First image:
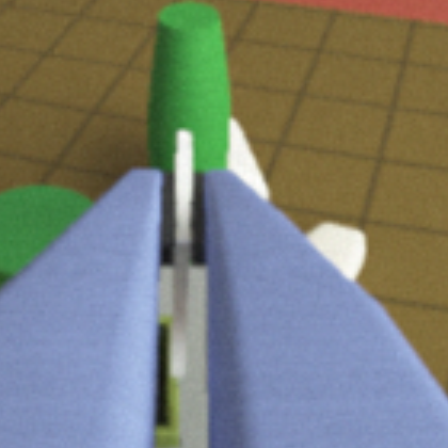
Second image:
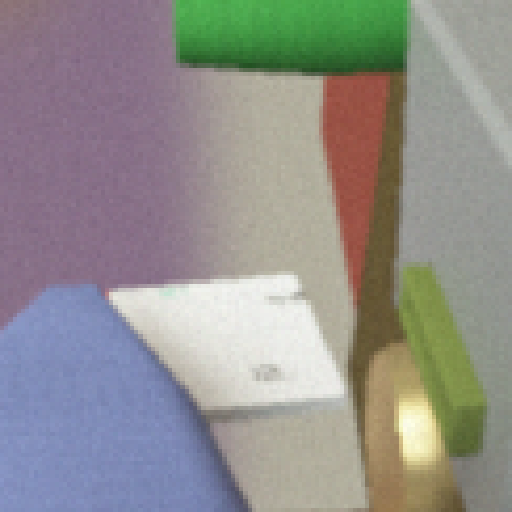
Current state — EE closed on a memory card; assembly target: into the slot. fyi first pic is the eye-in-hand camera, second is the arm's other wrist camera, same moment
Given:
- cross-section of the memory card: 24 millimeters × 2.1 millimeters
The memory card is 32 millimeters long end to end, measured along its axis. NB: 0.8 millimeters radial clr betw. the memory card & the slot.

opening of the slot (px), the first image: [155, 370]
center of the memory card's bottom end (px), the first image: [178, 320]
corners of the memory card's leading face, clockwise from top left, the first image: [173, 268], [185, 268], [184, 377], [170, 377]
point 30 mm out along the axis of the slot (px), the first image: [151, 242]
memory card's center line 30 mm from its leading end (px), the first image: [183, 193]
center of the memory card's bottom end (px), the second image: [319, 337]
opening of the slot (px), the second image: [423, 356]
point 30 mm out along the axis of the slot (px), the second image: [173, 373]
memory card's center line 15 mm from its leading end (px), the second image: [193, 351]
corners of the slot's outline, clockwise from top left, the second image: [403, 285], [447, 408], [444, 434], [401, 310]
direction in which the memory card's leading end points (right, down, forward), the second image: [0.99, -0.07, 0.10]
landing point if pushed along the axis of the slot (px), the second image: [426, 329]
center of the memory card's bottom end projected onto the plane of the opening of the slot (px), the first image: [178, 371]
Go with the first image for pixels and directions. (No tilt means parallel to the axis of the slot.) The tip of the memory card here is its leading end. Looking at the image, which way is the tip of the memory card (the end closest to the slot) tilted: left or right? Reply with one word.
left
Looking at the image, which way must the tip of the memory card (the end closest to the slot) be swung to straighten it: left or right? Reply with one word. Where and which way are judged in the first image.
right
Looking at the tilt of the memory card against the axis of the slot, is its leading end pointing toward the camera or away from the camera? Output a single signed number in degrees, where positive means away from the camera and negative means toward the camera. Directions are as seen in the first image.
7
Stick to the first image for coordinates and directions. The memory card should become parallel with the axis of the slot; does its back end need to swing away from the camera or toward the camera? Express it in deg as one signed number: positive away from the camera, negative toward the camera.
7
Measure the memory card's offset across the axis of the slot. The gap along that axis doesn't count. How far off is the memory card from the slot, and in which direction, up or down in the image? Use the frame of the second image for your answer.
3.1 mm up
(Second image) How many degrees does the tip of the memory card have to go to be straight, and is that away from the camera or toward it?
6°, toward the camera
